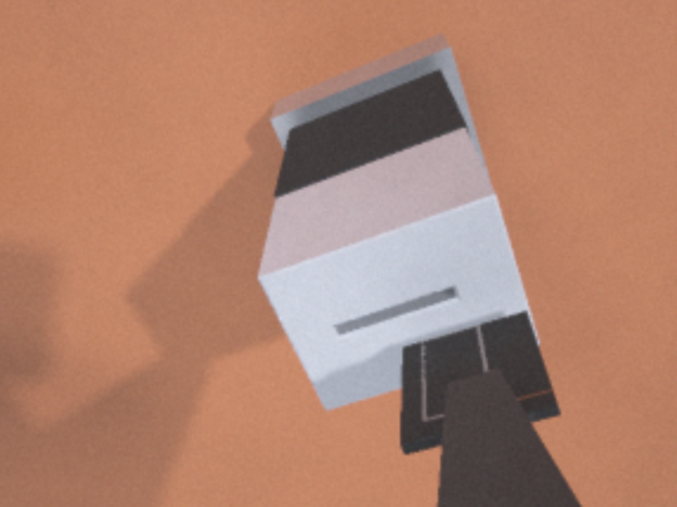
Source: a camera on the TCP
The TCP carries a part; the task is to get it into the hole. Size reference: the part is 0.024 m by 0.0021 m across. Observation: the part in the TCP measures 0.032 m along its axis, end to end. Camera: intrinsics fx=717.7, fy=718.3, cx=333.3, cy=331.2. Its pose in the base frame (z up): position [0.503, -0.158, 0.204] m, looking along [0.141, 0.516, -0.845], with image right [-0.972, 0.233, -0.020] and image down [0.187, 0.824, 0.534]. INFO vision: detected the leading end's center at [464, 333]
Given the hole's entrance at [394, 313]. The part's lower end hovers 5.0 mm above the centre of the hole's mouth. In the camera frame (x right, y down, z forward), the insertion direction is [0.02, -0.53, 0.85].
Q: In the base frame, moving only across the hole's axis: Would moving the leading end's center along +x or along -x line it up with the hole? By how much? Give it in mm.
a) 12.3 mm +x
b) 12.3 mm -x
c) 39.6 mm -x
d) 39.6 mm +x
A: a
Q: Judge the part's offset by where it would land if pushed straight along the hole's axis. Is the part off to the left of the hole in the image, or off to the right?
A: It's off to the right.
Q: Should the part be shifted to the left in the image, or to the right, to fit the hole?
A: It should be shifted to the left.
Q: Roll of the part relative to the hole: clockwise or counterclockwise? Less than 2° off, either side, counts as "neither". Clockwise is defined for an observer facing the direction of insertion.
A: neither
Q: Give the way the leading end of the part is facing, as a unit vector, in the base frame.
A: [-0.05, 0.11, -0.99]
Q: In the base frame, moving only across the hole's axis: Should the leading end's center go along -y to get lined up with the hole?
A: Yes
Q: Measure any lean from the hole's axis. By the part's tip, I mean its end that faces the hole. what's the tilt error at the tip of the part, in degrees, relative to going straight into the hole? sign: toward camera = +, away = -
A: -6°
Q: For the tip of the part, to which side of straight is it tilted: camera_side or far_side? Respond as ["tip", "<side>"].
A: ["tip", "far_side"]
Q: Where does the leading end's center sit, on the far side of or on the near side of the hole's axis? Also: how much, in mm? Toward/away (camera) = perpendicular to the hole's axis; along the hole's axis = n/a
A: Far side, 4.0 mm
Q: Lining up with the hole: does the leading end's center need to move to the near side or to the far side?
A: Near side
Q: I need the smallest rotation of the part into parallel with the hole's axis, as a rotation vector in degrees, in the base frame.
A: [-6, -3, 0]
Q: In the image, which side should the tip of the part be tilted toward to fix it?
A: Left
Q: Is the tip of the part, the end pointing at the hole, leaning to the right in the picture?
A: Yes
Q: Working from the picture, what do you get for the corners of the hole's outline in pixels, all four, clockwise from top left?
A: [333, 327], [453, 288], [457, 299], [338, 337]
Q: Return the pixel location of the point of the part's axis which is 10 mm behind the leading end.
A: [468, 359]
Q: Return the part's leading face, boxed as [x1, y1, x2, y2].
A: [402, 309, 529, 355]
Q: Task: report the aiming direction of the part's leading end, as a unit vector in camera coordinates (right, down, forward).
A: [0.10, -0.45, 0.89]
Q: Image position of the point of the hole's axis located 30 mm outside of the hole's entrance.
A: [404, 411]
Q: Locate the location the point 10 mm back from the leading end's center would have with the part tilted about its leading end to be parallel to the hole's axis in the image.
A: [472, 363]
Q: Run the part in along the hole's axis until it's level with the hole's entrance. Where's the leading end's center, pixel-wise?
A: [461, 319]
